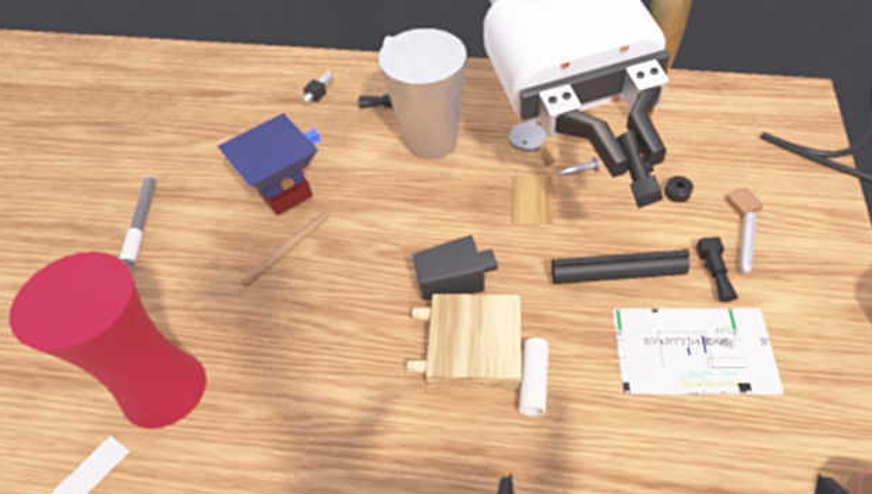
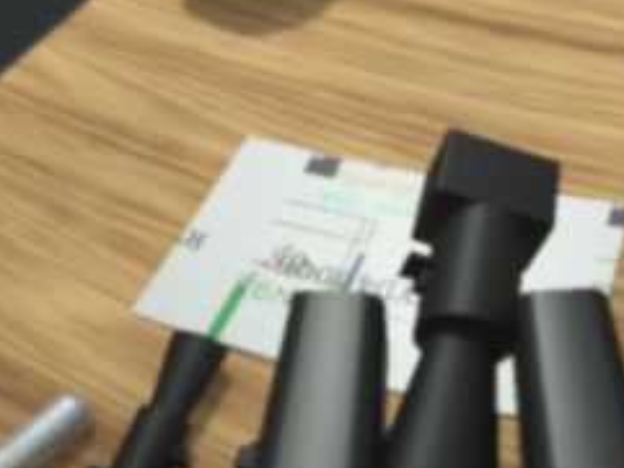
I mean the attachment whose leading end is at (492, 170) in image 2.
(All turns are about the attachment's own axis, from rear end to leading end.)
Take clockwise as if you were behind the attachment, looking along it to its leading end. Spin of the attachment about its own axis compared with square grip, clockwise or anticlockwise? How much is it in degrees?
19° clockwise

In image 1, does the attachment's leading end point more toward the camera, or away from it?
Toward
